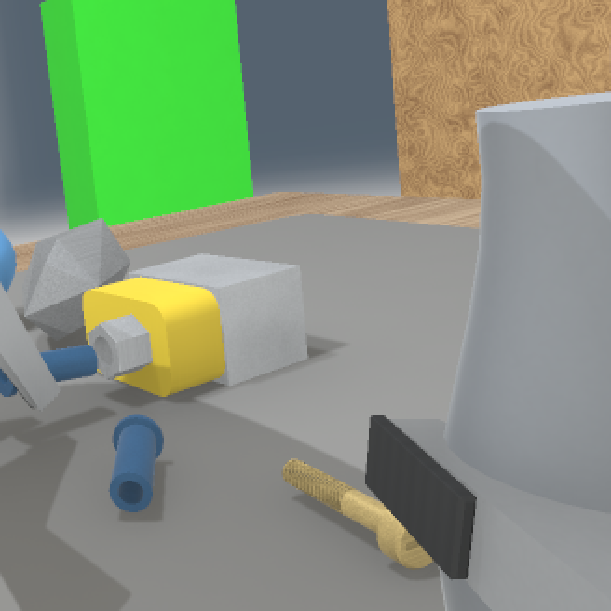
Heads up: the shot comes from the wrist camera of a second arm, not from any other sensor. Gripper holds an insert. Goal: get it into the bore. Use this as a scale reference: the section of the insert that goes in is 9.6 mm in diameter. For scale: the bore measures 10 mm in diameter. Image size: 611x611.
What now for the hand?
Swing the insert's tail end 6 degrees down in the image, pivoting on its tip. Shift the insert 1 mm up in the image and 4 mm farther from the camera. Then slide it straight in.
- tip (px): (89, 360)
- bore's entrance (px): (103, 351)
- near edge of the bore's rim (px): (111, 349)
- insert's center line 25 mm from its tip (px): (17, 372)
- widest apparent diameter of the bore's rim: 32 px
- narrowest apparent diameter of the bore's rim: 16 px
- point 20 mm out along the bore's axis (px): (49, 368)
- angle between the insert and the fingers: 55 degrees
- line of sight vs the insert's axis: 58 degrees
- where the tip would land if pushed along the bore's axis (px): (110, 353)
